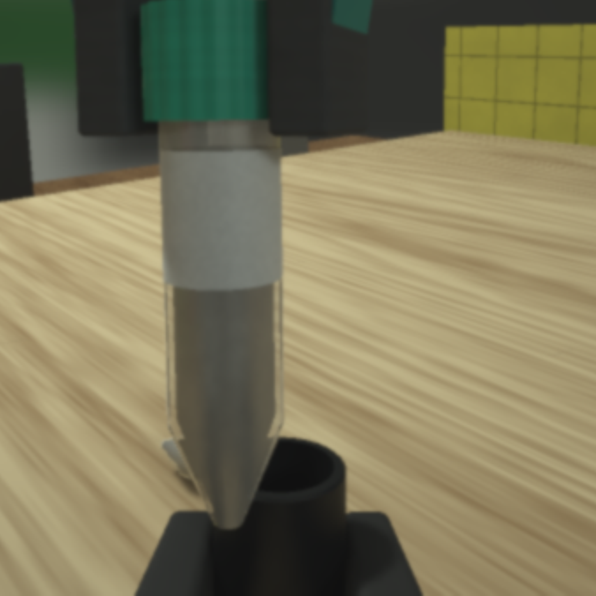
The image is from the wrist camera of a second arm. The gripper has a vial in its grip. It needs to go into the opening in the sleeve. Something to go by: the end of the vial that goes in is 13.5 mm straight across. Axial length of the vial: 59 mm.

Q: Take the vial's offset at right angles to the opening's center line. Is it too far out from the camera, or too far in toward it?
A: Too far in toward the camera, 14 mm.
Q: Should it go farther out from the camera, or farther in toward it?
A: Farther out from the camera, 14 mm.
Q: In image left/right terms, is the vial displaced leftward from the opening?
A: Yes
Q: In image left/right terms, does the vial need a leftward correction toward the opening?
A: No
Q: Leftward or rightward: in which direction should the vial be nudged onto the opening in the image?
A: Rightward
